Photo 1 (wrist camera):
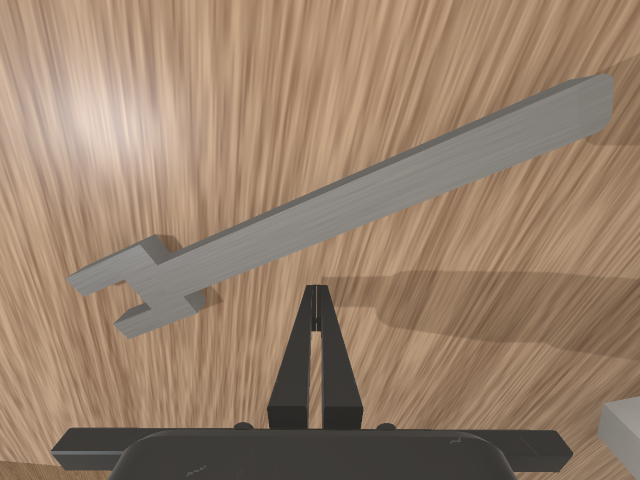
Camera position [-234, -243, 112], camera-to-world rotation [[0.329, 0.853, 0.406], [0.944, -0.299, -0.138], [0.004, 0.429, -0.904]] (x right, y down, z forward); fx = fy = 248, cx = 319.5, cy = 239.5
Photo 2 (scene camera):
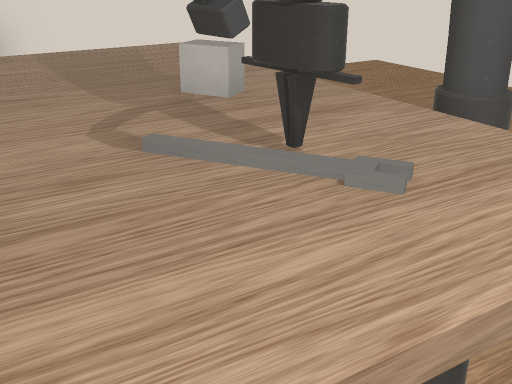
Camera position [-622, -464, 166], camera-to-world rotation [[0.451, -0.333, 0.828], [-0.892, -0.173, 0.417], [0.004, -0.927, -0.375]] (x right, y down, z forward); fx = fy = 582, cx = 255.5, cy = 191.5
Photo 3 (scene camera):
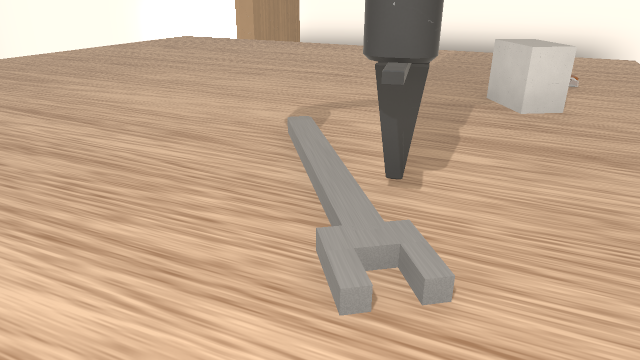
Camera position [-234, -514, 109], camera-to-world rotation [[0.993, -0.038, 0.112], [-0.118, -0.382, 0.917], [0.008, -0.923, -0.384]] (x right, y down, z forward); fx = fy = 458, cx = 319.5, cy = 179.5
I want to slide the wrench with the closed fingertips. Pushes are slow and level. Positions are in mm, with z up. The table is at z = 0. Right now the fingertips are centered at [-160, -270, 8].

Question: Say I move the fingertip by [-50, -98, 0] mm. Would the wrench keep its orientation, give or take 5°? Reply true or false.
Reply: false
